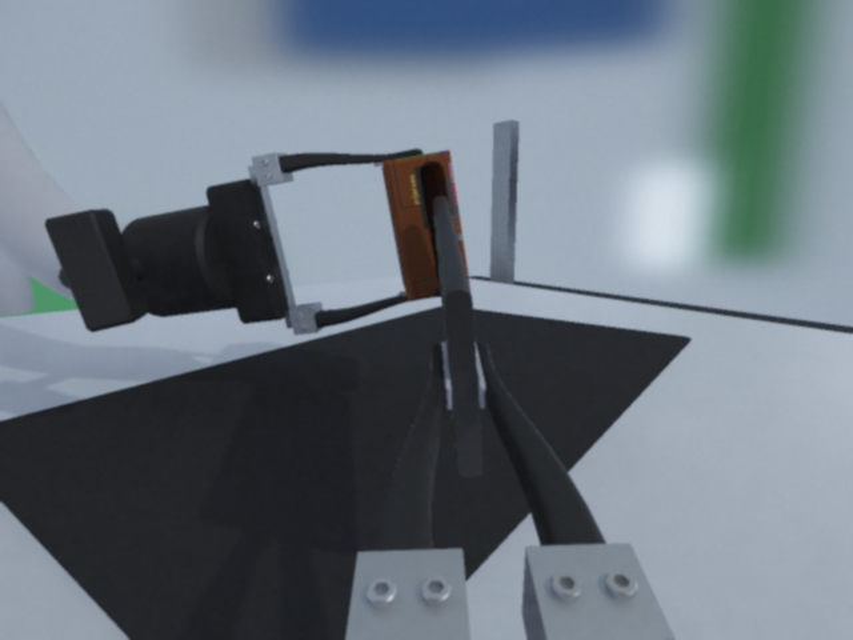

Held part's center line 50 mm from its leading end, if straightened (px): (459, 265)
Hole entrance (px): (440, 224)
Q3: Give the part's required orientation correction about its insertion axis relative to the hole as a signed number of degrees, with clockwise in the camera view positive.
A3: -4°
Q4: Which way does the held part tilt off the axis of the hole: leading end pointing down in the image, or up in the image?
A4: Up
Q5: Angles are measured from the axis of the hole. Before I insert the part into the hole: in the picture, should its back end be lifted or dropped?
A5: Lifted
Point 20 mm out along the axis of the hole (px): (445, 226)
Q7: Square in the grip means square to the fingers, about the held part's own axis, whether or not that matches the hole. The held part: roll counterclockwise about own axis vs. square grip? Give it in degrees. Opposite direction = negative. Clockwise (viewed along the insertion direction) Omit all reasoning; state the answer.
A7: +3
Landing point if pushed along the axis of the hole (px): (442, 252)
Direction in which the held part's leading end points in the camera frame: [-0.01, -0.40, 0.92]
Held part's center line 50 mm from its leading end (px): (448, 285)
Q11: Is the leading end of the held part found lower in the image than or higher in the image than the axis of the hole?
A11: Lower
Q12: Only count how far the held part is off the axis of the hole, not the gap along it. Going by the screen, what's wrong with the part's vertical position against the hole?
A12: It's low
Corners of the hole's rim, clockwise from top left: (418, 163), (442, 159), (461, 282), (438, 286)
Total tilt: 11°
